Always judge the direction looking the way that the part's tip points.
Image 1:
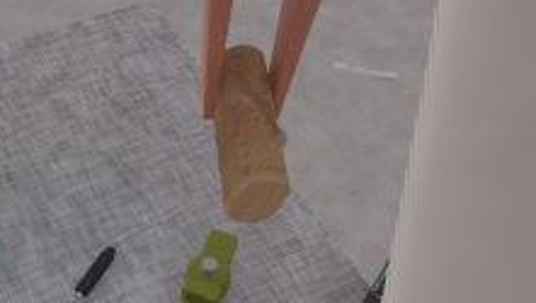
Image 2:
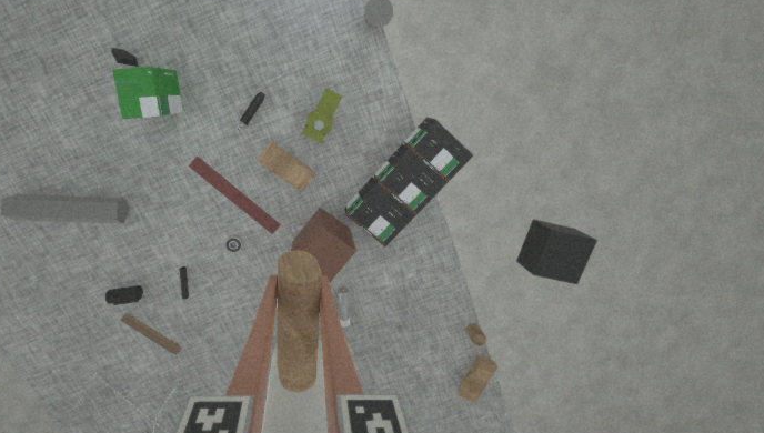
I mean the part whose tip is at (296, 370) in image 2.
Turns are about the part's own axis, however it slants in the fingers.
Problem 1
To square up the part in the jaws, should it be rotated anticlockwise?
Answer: no
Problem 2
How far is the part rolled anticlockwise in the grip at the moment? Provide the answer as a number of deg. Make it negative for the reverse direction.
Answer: 11
